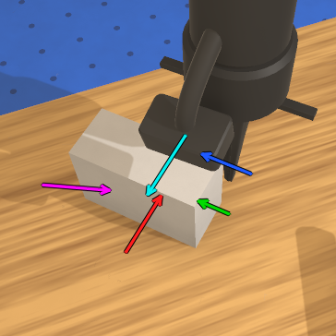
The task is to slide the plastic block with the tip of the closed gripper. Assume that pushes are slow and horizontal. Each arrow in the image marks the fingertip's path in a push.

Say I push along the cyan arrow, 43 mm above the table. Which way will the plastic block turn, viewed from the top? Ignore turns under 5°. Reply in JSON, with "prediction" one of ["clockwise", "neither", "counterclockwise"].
{"prediction": "clockwise"}
